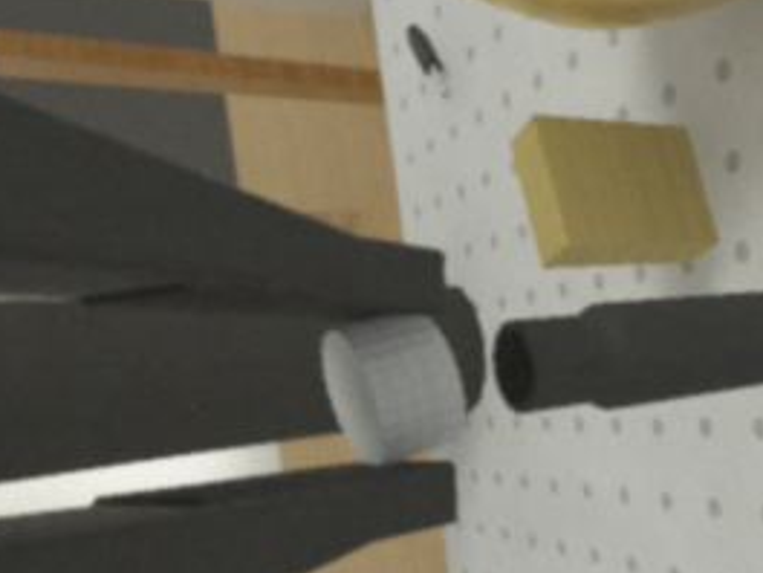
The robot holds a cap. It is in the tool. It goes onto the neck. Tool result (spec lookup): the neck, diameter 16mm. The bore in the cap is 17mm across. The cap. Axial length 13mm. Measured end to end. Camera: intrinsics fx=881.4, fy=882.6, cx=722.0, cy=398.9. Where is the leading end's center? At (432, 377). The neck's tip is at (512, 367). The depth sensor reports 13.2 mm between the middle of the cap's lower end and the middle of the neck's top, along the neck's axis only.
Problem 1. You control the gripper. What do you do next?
Tilt the cap's back end 9° up in the image, pivoting on its leading end. Shift the cap 2 mm towards the camera. Then guide it straight on.
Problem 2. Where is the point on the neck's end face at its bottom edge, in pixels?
(519, 414)
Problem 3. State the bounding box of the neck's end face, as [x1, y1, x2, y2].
[491, 319, 536, 414]
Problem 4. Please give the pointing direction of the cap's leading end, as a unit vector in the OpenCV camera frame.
[0.74, -0.29, 0.60]
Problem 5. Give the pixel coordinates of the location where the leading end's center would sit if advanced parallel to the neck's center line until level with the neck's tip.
(508, 368)
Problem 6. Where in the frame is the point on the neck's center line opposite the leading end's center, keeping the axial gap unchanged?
(436, 376)
